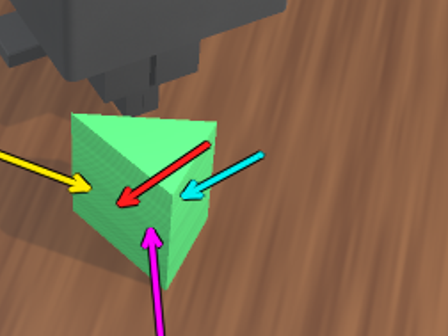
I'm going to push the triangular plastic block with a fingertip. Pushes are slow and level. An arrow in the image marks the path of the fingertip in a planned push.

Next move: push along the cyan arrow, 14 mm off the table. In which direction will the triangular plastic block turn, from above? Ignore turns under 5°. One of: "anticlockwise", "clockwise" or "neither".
clockwise
